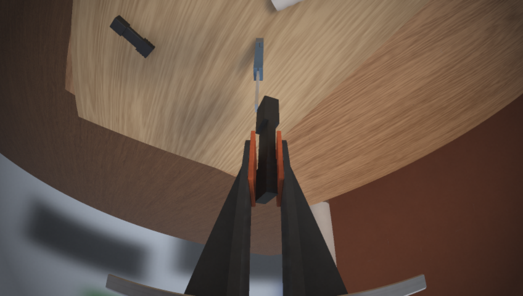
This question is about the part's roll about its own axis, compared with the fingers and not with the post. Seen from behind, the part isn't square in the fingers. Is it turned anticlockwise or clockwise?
clockwise
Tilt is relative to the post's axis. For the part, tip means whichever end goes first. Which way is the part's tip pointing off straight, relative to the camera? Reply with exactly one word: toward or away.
toward
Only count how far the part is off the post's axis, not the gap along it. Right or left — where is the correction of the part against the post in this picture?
Left
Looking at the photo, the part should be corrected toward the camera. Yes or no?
No
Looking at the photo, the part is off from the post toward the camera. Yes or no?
Yes
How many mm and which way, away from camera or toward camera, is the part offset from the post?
4 mm toward the camera.
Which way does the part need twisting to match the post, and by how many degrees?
Counterclockwise, 22°
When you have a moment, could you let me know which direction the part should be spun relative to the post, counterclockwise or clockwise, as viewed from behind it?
Counterclockwise
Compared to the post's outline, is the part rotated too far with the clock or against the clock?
with
